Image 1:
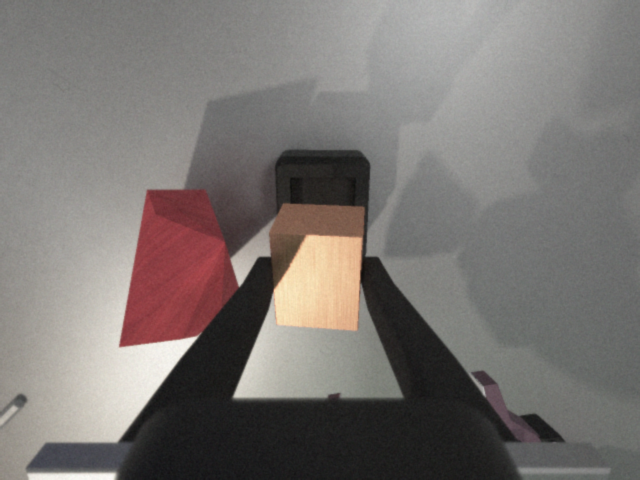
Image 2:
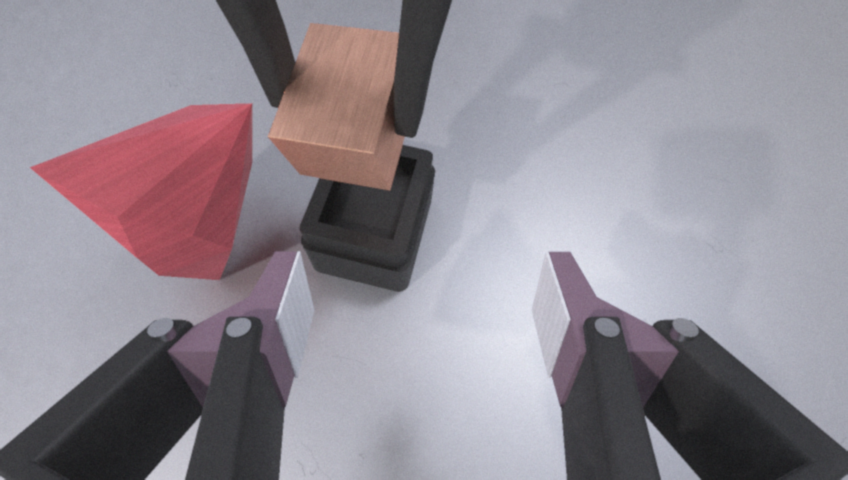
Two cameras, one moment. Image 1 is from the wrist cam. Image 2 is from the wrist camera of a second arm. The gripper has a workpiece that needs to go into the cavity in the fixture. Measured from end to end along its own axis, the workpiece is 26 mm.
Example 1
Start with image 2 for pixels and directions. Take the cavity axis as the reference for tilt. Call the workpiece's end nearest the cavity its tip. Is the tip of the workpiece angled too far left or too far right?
Too far right
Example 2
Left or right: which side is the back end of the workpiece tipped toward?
Left
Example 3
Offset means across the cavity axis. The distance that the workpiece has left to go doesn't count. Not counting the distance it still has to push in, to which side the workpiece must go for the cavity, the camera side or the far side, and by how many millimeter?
To the far side, 1 mm.
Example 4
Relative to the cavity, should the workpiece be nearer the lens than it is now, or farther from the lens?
Farther
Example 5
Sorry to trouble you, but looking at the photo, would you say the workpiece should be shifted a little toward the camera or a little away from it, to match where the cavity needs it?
away
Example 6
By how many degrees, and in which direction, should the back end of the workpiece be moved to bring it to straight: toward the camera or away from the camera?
6°, away from the camera
